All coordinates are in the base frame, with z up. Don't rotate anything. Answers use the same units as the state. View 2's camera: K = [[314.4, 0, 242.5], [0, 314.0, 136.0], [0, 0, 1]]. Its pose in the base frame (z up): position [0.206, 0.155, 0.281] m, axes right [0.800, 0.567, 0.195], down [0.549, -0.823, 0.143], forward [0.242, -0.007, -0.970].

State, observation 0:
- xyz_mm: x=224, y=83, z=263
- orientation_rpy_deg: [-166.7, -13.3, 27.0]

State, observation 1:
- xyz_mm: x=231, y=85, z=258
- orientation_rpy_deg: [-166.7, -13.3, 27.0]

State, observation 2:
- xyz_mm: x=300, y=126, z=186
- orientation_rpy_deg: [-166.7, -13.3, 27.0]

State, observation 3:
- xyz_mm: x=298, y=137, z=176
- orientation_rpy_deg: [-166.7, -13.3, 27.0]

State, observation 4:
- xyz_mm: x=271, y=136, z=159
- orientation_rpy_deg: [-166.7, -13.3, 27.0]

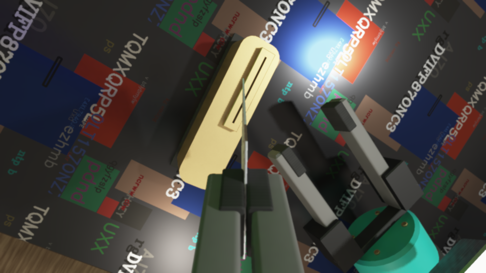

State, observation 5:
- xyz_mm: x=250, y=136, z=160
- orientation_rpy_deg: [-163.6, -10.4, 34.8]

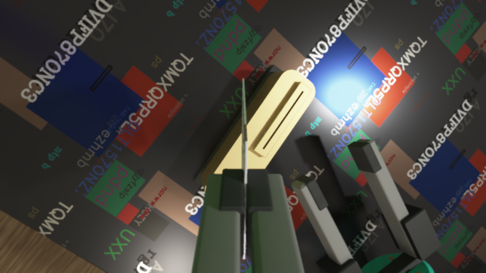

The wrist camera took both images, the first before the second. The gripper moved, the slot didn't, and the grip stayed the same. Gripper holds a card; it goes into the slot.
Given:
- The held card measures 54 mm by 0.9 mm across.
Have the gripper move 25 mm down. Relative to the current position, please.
x=0, y=0, z=-25
